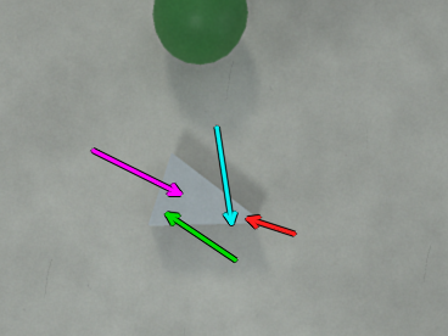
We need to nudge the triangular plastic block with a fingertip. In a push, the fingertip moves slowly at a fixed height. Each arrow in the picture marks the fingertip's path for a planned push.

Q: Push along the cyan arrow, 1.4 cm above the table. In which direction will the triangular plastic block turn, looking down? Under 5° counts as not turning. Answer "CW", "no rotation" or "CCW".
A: CW
